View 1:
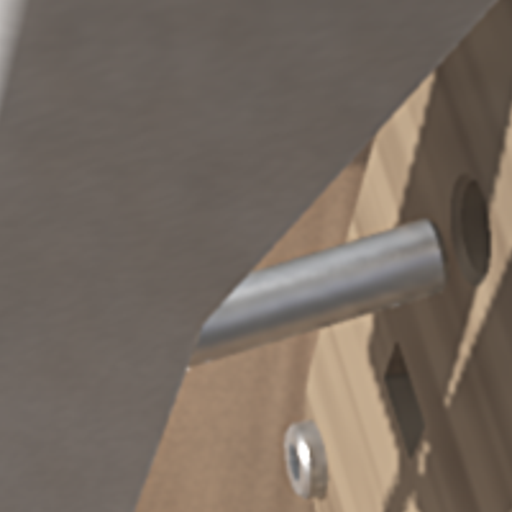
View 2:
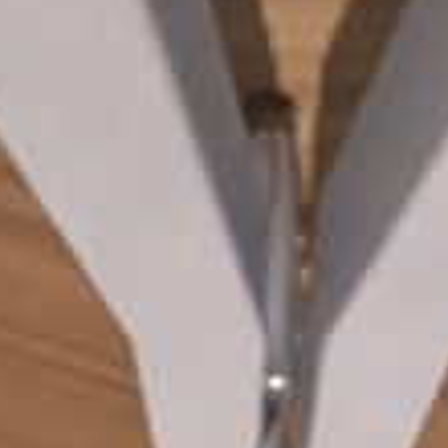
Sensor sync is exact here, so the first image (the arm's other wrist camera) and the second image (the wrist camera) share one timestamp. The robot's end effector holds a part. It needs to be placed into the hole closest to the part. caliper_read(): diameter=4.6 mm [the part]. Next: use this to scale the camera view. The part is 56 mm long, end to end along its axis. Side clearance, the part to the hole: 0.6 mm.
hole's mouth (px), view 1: (470, 230)
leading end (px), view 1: (440, 253)
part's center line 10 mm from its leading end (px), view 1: (280, 302)
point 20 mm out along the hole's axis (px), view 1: (150, 297)
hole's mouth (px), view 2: (267, 115)
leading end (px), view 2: (272, 138)
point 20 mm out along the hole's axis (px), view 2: (270, 297)
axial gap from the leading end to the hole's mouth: 1.8 mm
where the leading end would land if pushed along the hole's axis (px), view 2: (272, 122)
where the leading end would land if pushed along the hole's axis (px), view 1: (469, 247)

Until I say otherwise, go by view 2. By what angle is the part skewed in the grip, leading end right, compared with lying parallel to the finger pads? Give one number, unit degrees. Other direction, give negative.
-1

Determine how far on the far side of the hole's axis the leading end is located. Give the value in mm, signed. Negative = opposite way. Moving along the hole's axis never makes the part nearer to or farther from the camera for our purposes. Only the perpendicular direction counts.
1.0

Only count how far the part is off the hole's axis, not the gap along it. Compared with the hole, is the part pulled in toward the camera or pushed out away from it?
Pushed out

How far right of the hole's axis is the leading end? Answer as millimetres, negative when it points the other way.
0.5

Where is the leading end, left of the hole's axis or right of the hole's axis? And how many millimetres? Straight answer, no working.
0.5 mm right

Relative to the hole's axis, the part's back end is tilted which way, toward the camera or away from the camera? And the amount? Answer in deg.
9° away

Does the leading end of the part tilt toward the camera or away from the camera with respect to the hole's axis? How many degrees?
9° toward
